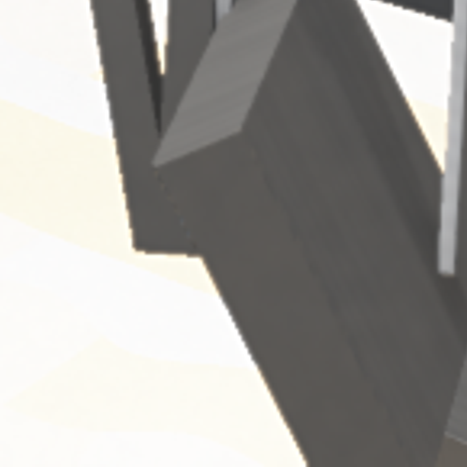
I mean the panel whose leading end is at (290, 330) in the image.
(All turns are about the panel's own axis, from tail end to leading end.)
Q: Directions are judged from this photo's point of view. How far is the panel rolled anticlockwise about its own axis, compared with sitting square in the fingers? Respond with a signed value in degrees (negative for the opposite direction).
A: 28
